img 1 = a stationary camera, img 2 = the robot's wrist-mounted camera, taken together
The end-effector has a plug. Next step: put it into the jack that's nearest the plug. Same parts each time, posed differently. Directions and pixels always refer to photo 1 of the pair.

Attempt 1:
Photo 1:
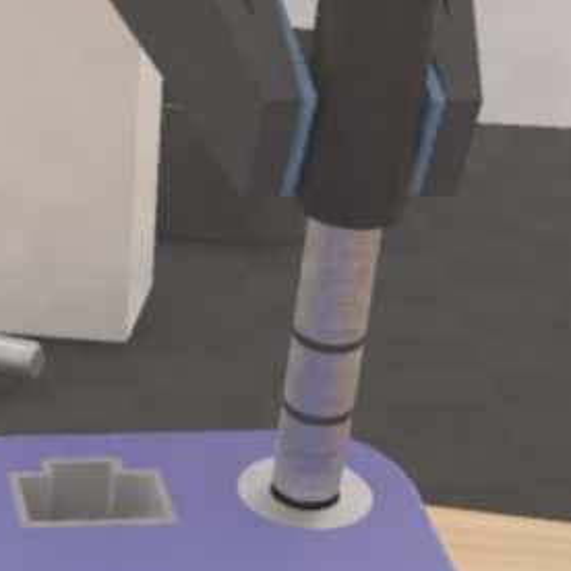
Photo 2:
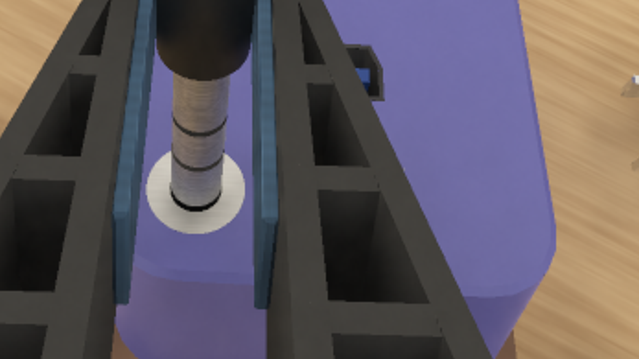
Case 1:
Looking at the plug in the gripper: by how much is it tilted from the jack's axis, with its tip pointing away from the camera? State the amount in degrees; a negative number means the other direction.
2
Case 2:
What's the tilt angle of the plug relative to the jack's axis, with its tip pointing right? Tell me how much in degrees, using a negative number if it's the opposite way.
0
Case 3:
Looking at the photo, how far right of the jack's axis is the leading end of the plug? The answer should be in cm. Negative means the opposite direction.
0.00

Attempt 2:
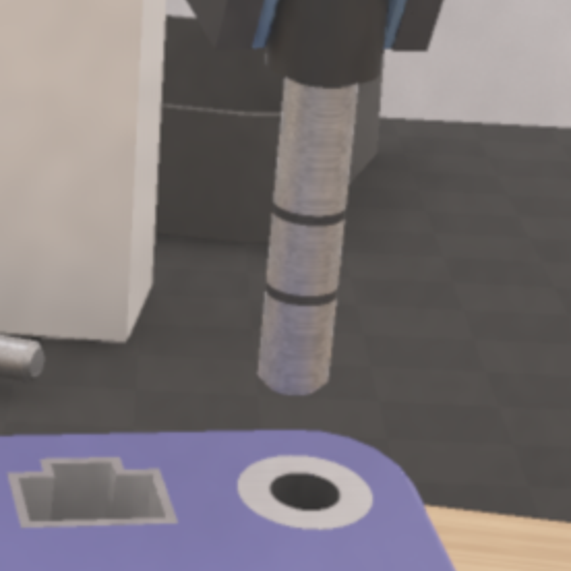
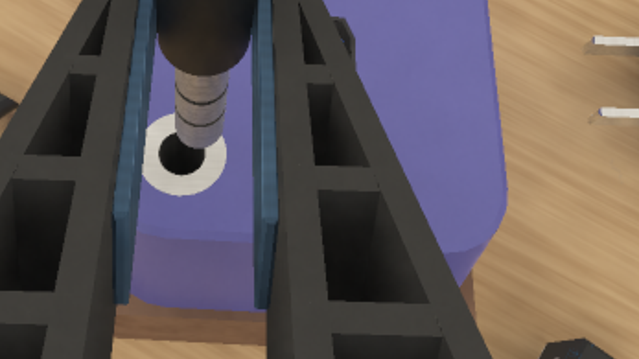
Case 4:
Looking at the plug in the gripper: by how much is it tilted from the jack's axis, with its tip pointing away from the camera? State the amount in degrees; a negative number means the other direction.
-6
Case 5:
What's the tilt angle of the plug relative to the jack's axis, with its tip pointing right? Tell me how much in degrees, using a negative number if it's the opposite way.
2
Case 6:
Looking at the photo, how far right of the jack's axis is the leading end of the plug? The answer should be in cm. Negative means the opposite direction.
-0.25

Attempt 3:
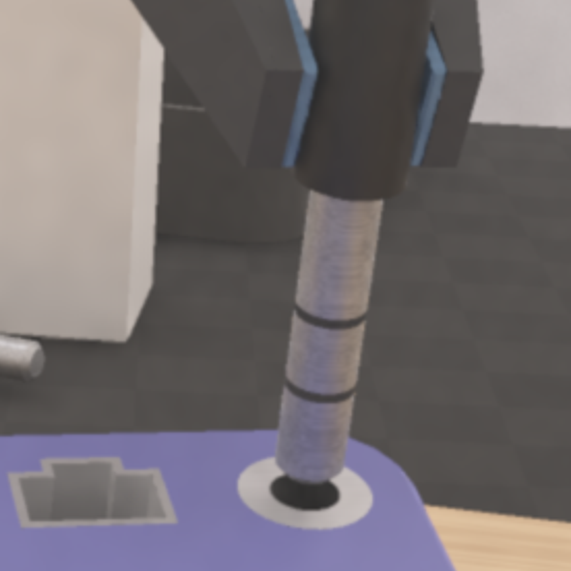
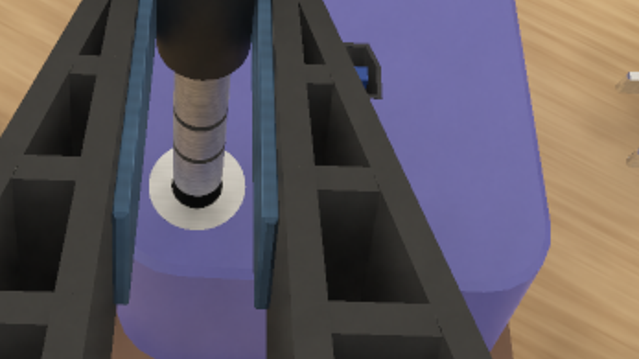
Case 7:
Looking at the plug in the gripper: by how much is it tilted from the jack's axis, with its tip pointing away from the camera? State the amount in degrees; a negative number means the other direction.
0
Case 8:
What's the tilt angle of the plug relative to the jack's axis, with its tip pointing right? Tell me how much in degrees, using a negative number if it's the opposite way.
0
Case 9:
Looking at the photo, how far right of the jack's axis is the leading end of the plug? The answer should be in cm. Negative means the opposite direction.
0.00

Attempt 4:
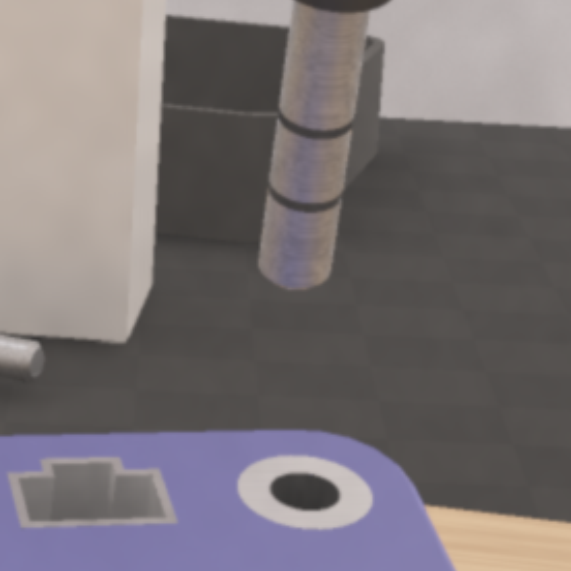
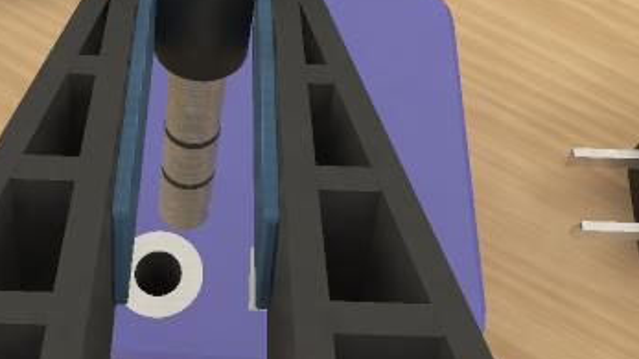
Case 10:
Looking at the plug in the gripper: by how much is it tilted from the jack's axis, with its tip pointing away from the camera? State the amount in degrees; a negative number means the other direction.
9
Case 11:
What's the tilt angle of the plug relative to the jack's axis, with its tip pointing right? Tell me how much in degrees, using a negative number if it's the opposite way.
-1
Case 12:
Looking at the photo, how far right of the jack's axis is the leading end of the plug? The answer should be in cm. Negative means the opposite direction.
-0.37
